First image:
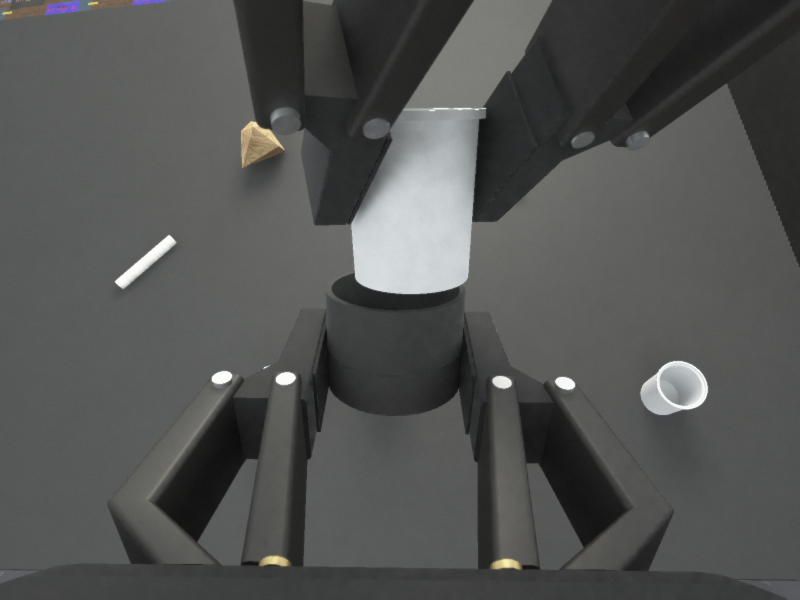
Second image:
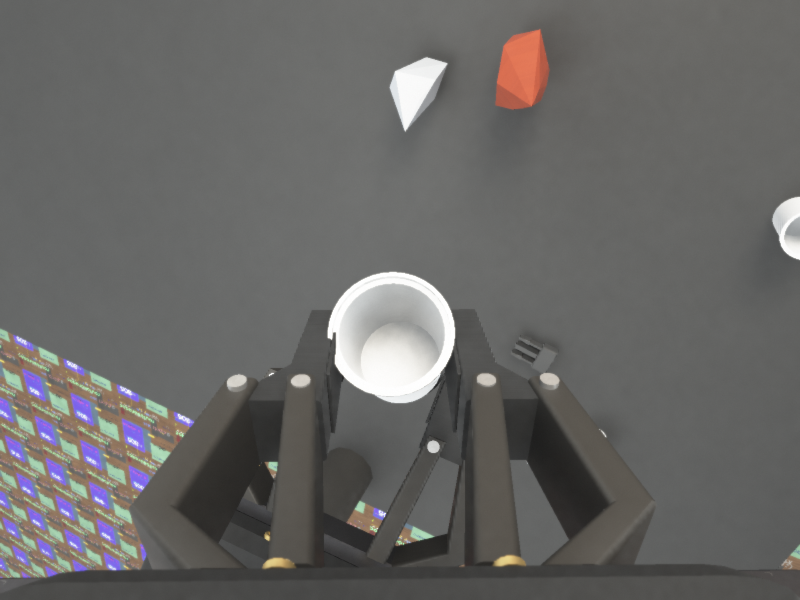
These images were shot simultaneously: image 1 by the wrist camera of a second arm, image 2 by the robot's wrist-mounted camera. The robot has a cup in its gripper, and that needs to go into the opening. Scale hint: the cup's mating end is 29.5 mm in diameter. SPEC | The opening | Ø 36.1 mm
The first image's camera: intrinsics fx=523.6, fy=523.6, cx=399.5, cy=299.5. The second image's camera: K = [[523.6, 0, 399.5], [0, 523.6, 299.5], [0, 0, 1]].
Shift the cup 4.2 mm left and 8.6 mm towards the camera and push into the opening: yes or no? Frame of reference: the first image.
No. That move goes the wrong way. Shift the cup 4.2 mm left and 8.6 mm away from the camera. Then push it straight in.
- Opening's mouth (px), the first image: (395, 287)
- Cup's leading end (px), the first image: (411, 274)
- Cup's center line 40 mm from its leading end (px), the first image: (411, 113)
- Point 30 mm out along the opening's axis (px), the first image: (397, 179)
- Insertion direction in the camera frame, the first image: [-0.02, 0.94, 0.34]
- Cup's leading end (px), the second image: (400, 360)
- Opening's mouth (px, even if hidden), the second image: (399, 338)
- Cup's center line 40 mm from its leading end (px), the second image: (391, 332)
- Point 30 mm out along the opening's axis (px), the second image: (396, 315)
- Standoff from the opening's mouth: 6.5 mm
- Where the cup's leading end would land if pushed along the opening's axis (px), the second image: (400, 363)
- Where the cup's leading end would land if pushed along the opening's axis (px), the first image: (410, 297)
